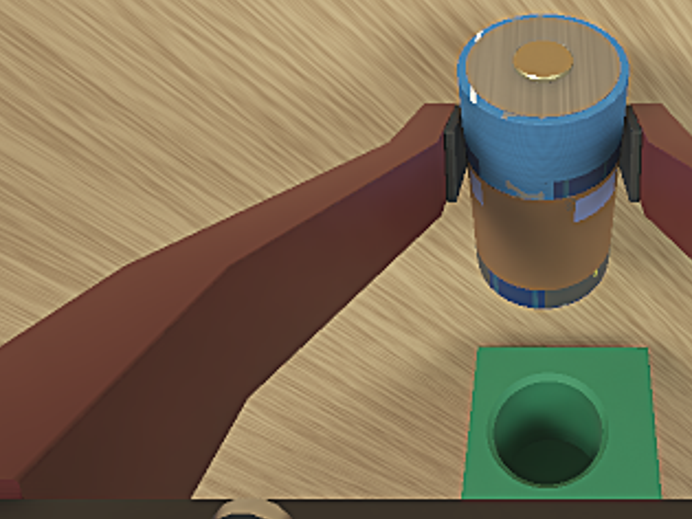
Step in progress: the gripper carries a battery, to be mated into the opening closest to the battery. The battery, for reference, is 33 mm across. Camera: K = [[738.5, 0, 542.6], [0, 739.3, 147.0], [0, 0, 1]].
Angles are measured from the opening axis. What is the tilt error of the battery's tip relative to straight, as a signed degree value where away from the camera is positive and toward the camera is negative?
+5.0°
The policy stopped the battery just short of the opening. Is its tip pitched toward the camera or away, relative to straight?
Its tip is pitched away from the camera.
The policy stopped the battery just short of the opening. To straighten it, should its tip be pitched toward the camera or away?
Its tip should be pitched toward the camera.
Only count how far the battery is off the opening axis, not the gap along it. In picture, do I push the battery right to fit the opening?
No
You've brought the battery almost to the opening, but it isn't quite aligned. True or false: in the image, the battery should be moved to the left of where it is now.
True
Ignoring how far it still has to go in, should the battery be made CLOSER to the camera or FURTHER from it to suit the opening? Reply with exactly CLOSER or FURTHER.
CLOSER
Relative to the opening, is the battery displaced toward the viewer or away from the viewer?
Away from the viewer
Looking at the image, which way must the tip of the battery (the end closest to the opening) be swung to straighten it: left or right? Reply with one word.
right
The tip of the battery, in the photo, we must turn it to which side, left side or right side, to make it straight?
right
